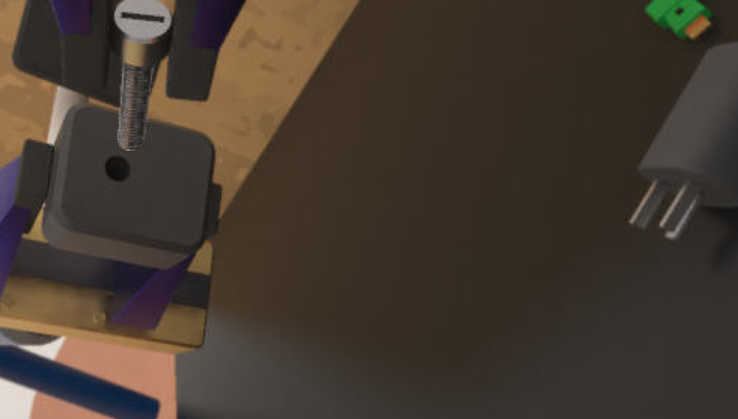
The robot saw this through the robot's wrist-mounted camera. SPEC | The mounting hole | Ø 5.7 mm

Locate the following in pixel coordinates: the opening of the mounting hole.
(117, 168)
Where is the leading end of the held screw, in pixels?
(130, 141)
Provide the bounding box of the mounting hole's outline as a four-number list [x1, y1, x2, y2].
[104, 155, 130, 181]
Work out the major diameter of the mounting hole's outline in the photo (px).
27
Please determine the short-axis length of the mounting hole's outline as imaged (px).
24
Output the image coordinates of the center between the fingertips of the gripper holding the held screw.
(138, 66)
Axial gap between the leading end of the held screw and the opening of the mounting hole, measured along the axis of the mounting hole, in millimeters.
17.8 mm
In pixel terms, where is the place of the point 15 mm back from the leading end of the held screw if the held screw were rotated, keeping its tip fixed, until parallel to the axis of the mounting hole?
(155, 105)
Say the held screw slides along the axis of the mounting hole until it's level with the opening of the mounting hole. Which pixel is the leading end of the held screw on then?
(108, 173)
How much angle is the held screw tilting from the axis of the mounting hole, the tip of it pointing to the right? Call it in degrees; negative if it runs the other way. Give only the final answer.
+11
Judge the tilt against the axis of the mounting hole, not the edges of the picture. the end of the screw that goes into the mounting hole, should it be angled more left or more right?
left
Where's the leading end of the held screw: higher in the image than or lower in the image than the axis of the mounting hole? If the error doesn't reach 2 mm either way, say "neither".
neither
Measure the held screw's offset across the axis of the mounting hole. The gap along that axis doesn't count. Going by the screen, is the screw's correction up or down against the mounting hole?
The correction is up on the screen.
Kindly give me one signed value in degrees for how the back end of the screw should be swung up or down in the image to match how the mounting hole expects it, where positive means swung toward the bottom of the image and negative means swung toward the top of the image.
+18°
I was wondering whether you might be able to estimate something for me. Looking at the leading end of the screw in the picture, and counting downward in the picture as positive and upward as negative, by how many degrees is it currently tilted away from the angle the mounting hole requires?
+18°
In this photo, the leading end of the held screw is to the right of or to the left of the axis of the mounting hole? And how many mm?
2.1 mm left
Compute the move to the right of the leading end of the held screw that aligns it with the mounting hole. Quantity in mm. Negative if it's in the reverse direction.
+2.1
